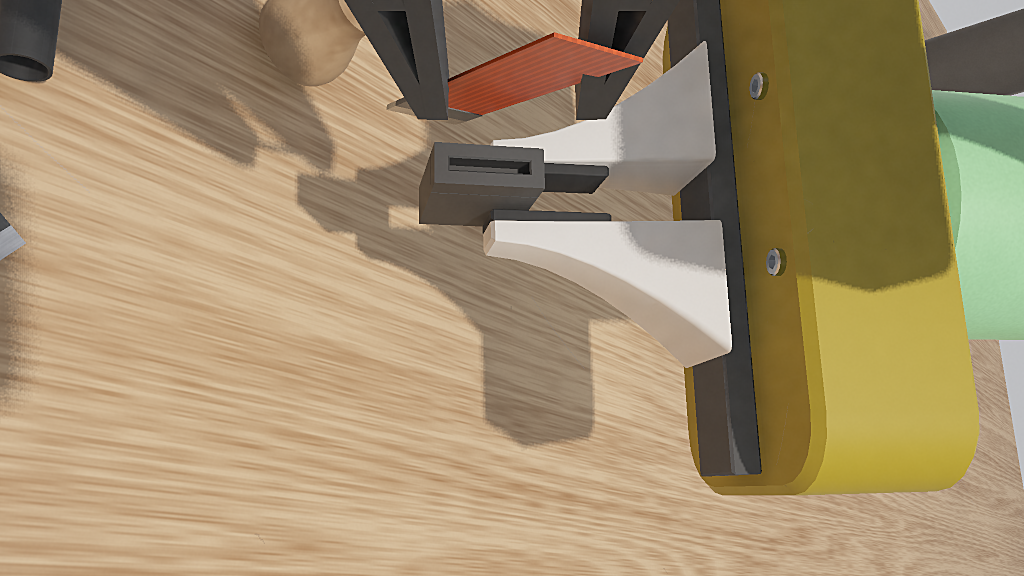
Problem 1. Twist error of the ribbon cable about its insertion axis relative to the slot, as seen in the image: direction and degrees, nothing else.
clockwise 2°

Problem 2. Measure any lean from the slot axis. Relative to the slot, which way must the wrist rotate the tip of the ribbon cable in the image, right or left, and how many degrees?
Right, 21 degrees

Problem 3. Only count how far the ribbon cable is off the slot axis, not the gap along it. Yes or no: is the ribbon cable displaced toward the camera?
No

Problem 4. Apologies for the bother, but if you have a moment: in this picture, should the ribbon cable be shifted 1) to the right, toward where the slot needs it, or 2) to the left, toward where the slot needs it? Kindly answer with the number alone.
1

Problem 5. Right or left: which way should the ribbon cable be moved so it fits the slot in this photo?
right

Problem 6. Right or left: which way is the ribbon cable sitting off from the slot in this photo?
left

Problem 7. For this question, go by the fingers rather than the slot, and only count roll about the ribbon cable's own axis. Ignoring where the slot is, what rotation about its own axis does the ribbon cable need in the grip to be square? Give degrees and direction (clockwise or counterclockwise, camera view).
6° counterclockwise

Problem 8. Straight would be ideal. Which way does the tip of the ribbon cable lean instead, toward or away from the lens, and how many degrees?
Away from the lens, 7°

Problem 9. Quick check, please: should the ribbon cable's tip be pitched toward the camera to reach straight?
Yes

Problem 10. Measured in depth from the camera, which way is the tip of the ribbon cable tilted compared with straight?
Away from the camera
